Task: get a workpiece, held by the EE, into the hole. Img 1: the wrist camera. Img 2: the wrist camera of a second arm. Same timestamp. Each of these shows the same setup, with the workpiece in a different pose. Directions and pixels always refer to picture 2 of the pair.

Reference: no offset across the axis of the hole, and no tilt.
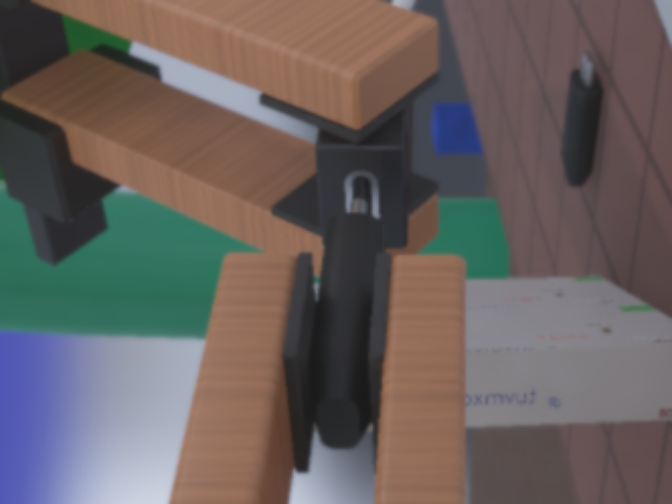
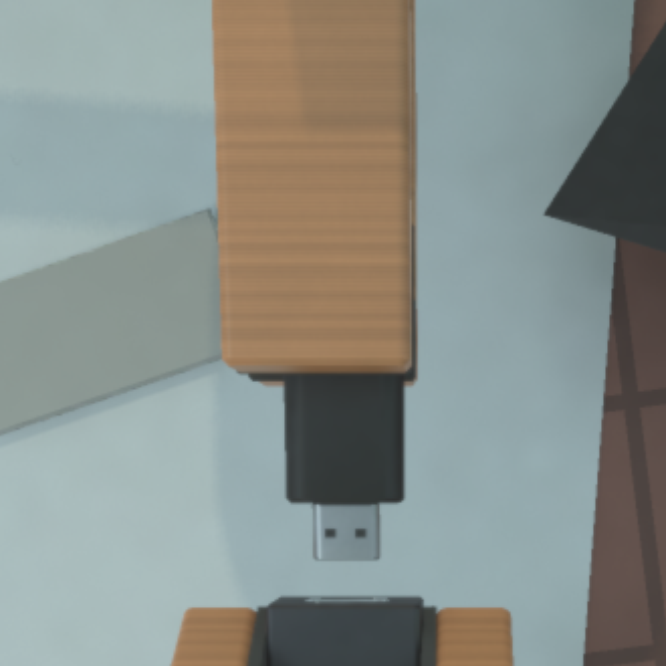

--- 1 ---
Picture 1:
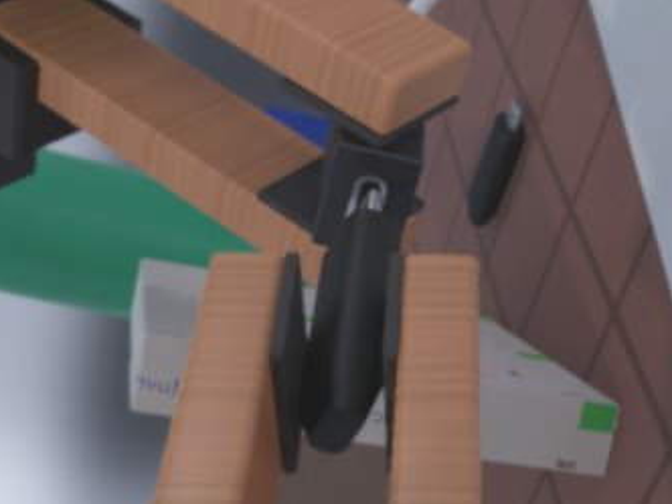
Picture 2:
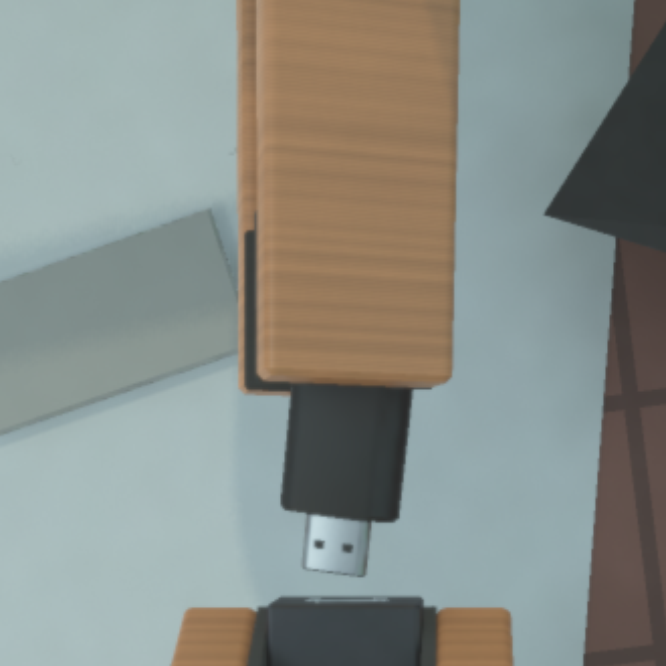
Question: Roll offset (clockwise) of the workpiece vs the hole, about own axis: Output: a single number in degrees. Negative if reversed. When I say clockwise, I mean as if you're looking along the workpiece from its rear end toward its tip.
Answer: 12

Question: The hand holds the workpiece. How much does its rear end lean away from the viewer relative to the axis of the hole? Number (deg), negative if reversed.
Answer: -1
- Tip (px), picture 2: (333, 572)

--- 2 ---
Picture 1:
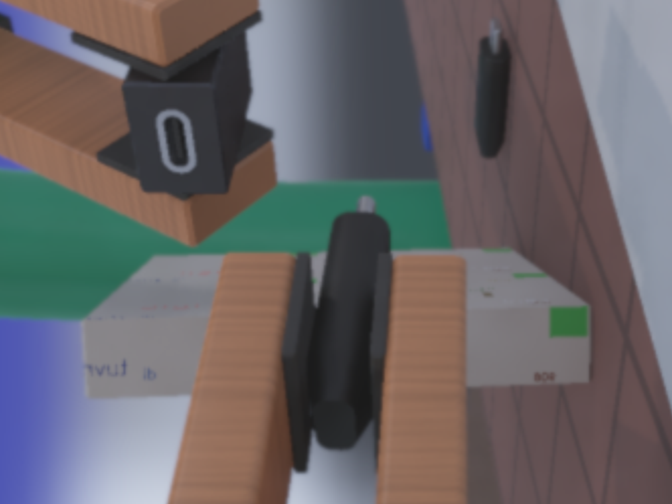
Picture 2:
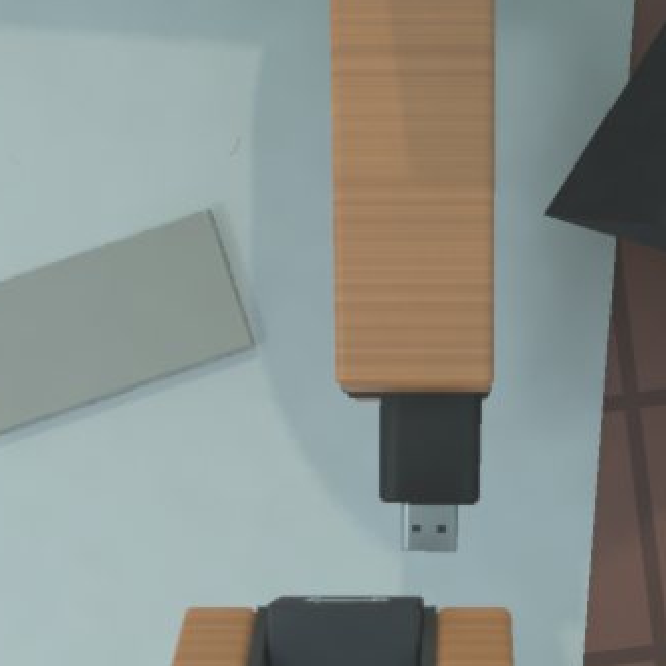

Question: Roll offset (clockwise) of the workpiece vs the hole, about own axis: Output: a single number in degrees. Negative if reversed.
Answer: 0

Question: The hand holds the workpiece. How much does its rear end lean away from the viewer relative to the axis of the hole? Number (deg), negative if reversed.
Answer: -2

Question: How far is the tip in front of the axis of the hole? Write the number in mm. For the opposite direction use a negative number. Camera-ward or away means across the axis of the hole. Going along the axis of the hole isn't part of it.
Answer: -26.4
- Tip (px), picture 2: (428, 550)

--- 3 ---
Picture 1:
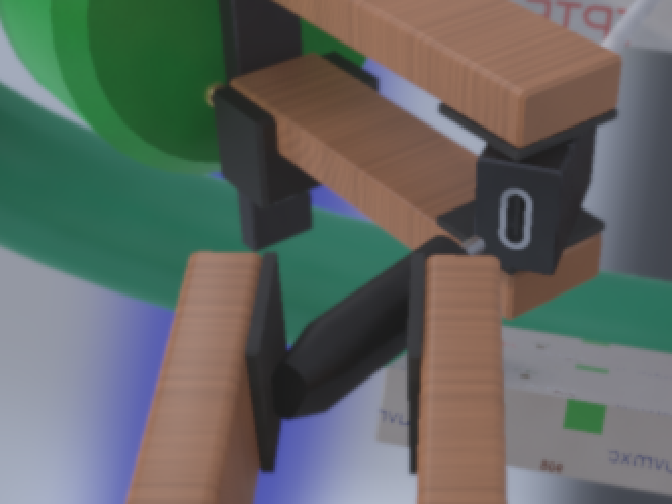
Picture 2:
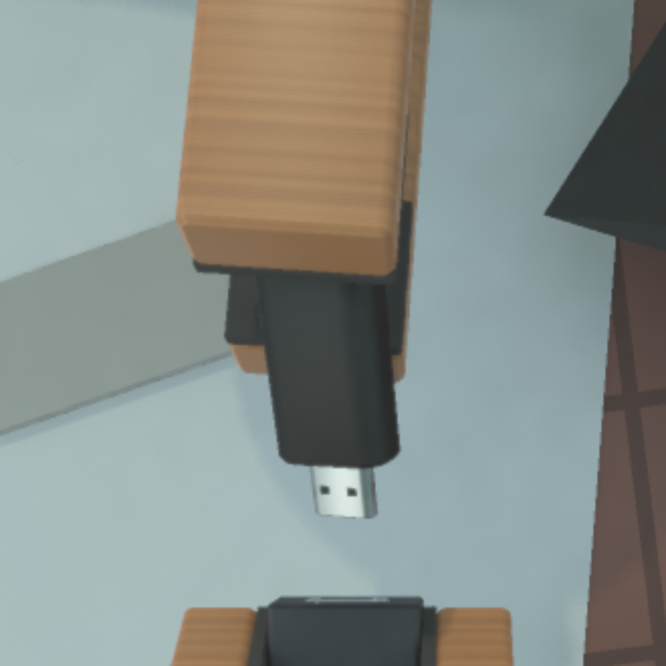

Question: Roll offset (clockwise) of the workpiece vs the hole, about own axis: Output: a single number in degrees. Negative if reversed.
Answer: 25

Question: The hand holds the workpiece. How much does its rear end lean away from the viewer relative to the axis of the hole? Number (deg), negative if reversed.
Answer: -17

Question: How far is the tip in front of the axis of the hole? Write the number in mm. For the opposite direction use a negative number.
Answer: 4.0
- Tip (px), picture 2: (346, 514)

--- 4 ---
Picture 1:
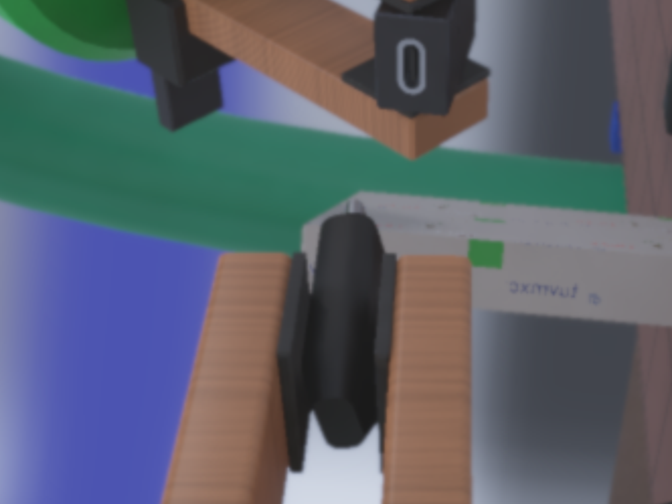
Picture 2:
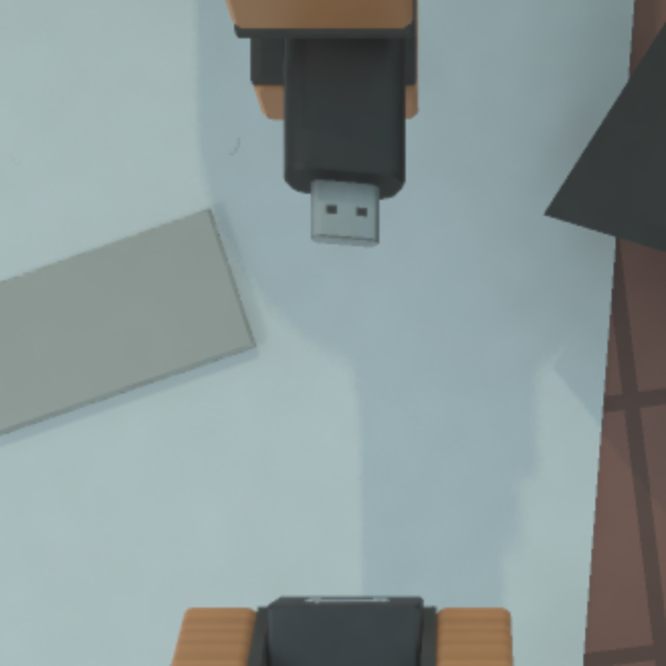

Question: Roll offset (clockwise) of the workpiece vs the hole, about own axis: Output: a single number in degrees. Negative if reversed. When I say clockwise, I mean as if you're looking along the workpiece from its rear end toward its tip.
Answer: -13

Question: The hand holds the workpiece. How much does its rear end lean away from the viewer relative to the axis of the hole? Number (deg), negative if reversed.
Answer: 10

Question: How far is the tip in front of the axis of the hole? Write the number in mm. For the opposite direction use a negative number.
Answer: -1.6
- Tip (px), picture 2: (344, 242)
